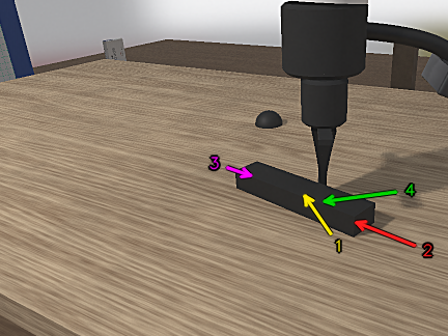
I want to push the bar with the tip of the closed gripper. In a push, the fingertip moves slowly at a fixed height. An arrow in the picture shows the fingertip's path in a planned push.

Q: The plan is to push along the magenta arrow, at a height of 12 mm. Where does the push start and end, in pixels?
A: From (227, 167) to (250, 175)

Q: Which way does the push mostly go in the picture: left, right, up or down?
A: right

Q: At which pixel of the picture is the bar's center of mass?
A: (299, 194)

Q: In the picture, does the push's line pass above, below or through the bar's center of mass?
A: Through it

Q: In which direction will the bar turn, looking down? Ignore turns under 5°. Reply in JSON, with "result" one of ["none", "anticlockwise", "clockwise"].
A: {"result": "none"}
